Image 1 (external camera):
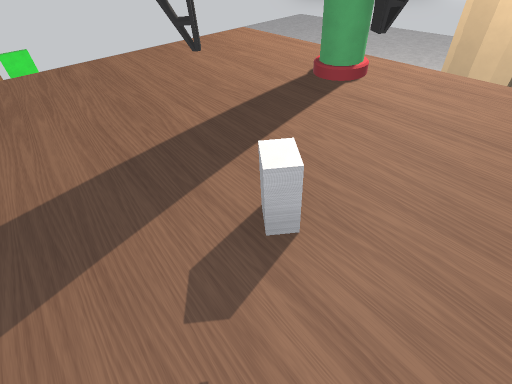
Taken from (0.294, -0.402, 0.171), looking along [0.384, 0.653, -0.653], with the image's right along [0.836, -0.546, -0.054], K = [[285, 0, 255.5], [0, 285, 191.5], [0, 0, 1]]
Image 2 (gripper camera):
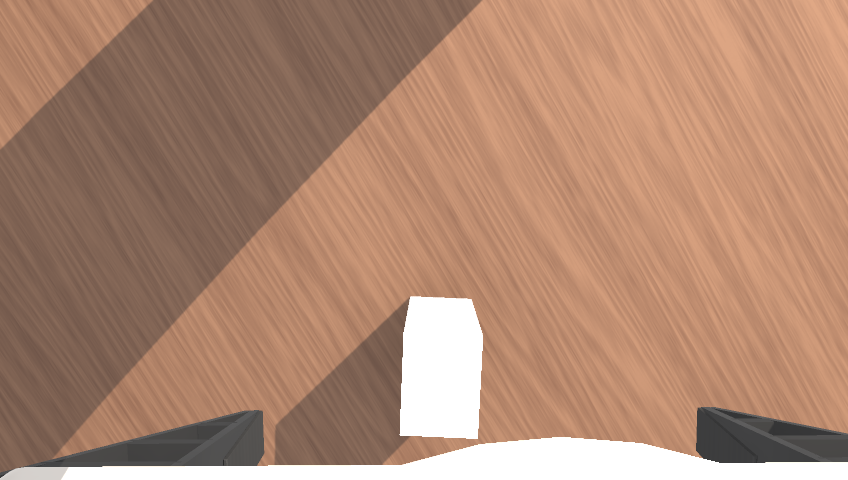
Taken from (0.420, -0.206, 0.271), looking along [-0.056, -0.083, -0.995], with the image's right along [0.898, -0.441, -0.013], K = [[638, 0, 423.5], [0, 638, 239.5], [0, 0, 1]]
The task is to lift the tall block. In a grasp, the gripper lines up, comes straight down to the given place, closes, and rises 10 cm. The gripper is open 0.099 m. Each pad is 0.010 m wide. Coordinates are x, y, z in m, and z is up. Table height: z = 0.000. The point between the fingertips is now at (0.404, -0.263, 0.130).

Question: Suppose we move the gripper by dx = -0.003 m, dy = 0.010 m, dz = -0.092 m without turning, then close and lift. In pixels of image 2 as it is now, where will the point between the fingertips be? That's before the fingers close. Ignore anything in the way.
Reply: (442, 312)

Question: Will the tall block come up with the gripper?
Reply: Yes
